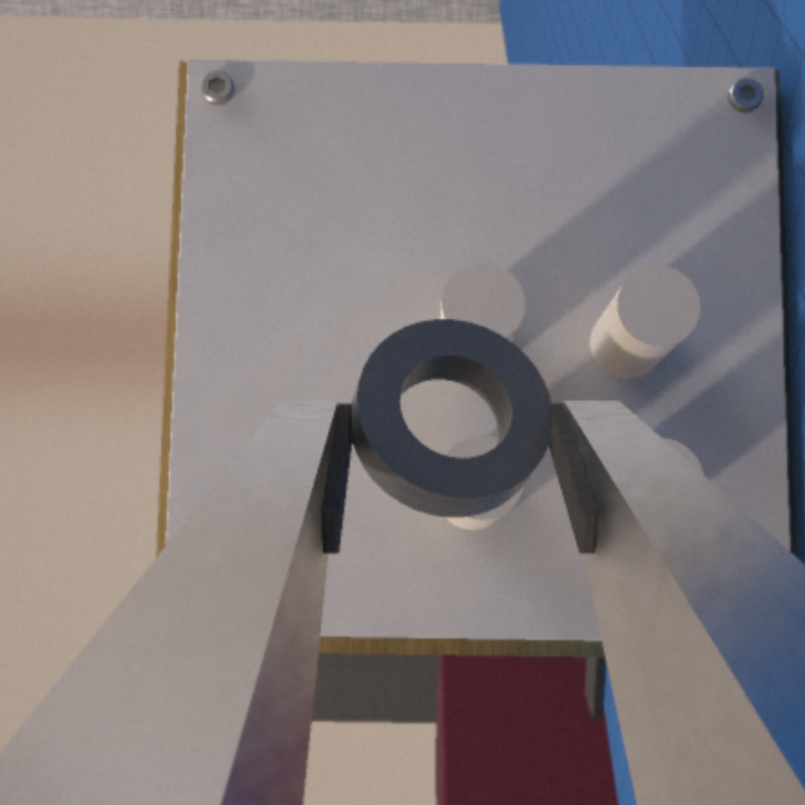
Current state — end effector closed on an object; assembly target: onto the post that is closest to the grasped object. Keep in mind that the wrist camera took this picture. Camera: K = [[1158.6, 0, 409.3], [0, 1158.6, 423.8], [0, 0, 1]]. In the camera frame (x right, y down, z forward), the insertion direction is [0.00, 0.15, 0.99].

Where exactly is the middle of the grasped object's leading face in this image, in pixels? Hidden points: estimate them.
[444, 428]
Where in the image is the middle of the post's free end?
[482, 477]
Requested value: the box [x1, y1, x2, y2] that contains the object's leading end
[350, 344, 537, 518]
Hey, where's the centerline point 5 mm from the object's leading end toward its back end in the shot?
[454, 409]
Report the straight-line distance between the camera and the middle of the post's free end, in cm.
16.5 cm
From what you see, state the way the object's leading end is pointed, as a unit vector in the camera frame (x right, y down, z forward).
[-0.19, 0.44, 0.88]
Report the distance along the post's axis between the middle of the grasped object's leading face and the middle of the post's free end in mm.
Can't tell exactly from nearly end-on: about 21 to 39 mm. A side view would help.
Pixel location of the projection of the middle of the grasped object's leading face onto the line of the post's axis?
[498, 451]
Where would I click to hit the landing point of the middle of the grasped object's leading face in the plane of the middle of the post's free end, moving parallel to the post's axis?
[438, 458]
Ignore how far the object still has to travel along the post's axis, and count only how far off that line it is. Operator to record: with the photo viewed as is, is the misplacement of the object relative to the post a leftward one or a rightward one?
Leftward
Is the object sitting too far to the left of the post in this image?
Yes
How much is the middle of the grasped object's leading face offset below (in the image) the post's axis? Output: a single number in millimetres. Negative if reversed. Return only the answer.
-2.8
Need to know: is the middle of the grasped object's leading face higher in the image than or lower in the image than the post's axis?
higher
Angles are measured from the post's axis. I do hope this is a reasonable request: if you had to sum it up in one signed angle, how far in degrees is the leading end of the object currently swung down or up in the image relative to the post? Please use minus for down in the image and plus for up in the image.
-17.8°
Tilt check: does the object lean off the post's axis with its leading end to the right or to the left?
left
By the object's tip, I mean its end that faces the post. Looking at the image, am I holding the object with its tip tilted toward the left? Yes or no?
Yes
